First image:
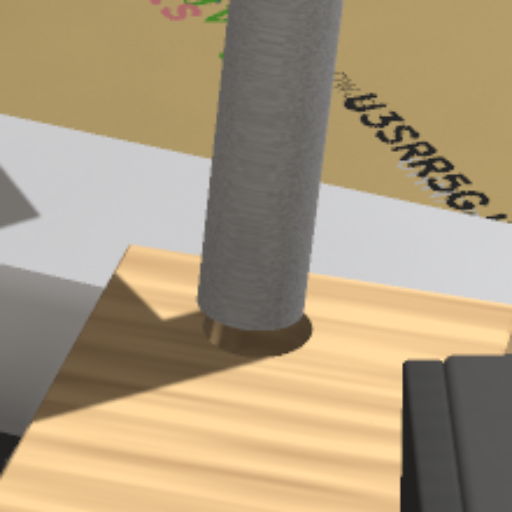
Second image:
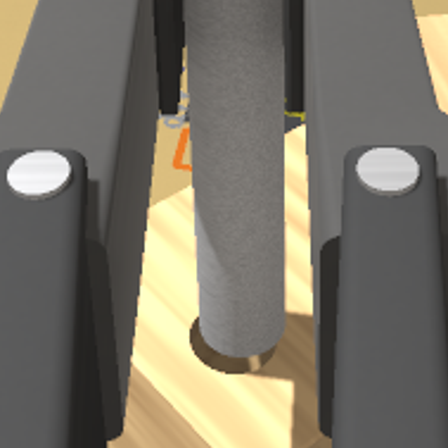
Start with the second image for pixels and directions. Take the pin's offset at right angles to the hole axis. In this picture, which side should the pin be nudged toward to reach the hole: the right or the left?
It should be nudged toward the left.

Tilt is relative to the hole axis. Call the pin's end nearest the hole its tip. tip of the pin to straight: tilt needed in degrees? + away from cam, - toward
-2°

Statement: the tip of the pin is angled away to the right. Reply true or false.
true

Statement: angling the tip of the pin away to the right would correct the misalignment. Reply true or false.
false

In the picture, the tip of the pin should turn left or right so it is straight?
left
